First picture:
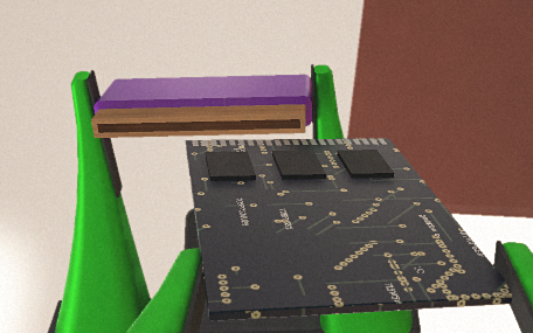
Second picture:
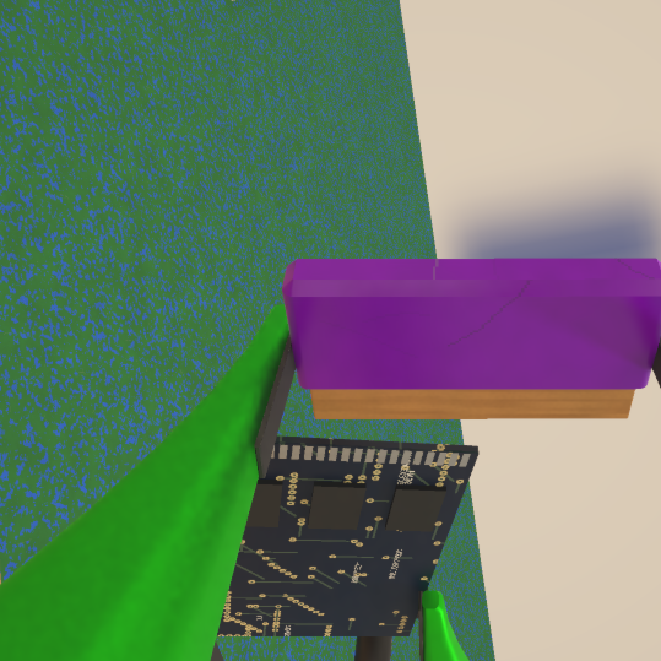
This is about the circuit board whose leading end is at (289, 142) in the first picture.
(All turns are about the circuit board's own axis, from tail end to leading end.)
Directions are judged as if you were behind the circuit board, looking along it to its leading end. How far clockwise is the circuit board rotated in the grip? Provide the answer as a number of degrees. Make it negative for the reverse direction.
5
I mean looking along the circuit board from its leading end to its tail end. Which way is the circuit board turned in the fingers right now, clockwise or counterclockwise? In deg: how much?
5° counterclockwise
